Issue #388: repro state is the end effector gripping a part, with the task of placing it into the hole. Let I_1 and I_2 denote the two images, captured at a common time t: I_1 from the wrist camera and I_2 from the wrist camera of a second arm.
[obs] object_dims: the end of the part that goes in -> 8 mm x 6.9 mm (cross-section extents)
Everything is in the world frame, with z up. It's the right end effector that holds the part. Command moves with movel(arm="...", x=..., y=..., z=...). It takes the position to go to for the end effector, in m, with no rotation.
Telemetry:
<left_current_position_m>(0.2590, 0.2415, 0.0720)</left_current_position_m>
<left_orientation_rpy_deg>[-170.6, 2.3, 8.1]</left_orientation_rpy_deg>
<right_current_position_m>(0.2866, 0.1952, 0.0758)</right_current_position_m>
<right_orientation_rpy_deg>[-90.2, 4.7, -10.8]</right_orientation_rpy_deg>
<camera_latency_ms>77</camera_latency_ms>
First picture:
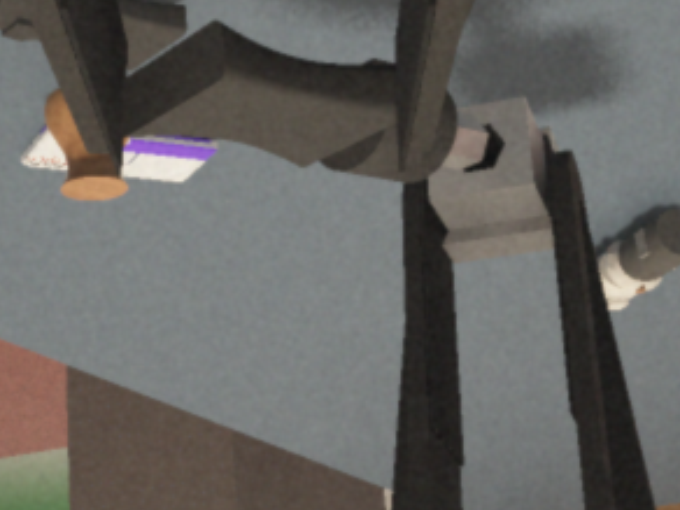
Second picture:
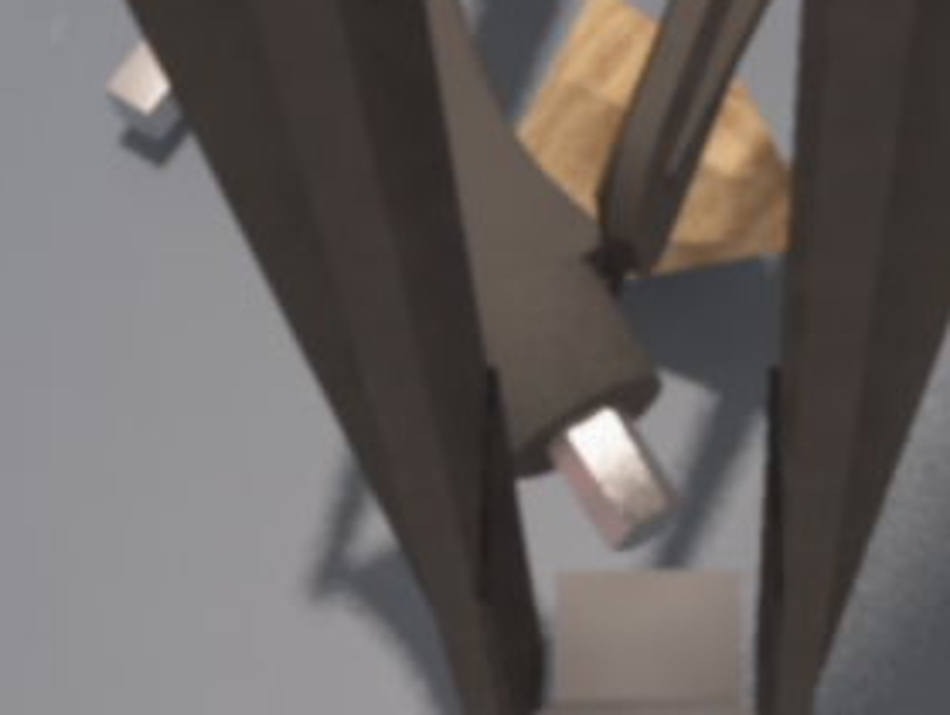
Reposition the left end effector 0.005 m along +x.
movel(arm="left", x=0.2640, y=0.2415, z=0.0720)
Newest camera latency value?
77 ms
